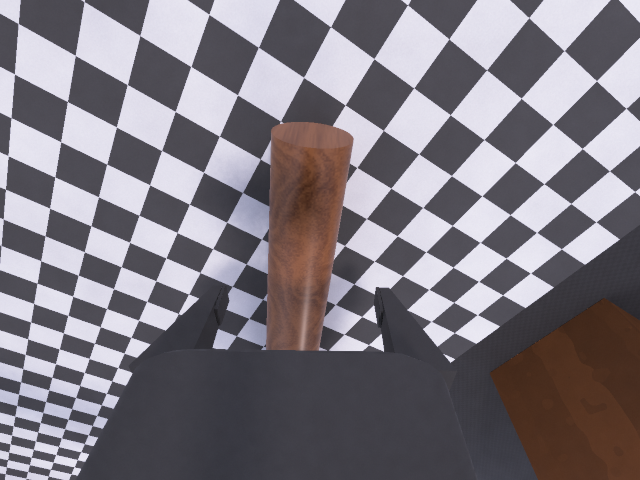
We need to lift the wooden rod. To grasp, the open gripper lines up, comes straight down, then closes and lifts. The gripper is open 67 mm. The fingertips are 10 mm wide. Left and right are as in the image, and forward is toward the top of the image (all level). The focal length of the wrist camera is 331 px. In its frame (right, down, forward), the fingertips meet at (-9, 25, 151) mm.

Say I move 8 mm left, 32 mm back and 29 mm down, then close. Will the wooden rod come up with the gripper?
No.

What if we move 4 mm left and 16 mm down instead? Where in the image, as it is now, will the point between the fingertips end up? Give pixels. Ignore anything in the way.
(295, 271)

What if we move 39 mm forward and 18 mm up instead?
(294, 247)

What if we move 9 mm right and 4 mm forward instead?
(321, 286)

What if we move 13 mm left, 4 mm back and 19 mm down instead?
(277, 273)
